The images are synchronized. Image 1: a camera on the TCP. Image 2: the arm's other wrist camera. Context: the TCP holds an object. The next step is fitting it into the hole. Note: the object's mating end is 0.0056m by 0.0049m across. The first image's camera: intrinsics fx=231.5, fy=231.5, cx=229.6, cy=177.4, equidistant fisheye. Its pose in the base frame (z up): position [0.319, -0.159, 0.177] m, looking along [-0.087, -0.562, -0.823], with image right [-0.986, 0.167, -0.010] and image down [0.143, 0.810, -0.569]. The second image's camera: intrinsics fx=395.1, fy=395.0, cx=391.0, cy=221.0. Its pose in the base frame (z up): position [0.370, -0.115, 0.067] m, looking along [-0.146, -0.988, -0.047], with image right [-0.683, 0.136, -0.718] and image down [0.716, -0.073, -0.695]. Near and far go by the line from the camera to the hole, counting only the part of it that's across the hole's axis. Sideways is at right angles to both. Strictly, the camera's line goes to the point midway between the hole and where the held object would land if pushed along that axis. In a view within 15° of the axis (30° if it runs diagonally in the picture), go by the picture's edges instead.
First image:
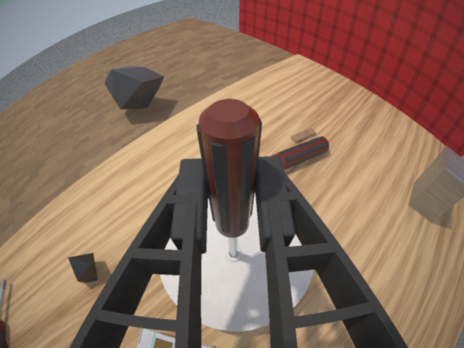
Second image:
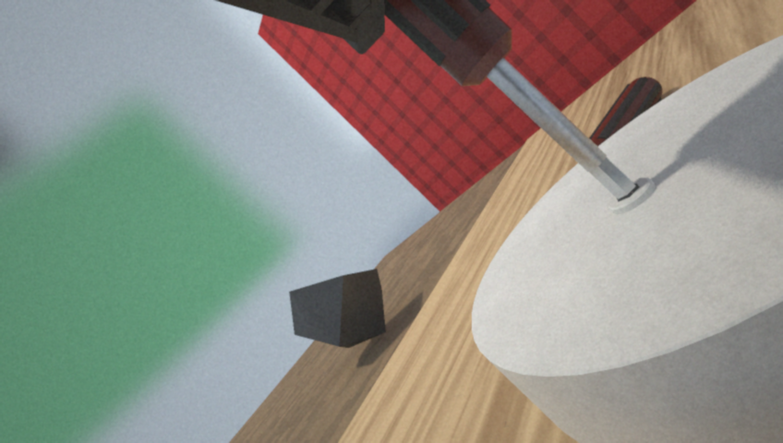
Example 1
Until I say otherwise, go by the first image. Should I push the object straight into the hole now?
Not yet. Swing the object's upper end 3° toward the camera, pivoting on its tip. Then push it straight in.
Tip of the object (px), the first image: (233, 253)
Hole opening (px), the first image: (233, 253)
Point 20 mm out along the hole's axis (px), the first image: (233, 243)
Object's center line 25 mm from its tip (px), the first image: (232, 239)
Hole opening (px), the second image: (627, 192)
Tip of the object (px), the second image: (626, 191)
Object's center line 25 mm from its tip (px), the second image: (551, 120)
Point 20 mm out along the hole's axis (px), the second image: (570, 134)
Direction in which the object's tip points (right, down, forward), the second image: [0.73, 0.69, 0.00]
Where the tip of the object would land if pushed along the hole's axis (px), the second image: (627, 192)
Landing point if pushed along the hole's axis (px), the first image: (233, 253)
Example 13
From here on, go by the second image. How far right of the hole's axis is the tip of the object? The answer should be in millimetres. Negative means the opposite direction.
0.0
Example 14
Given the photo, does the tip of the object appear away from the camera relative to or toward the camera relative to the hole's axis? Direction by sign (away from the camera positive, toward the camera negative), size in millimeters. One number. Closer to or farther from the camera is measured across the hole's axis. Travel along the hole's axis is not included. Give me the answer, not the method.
0.0
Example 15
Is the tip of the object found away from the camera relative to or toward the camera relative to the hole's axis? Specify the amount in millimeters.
0.0 mm
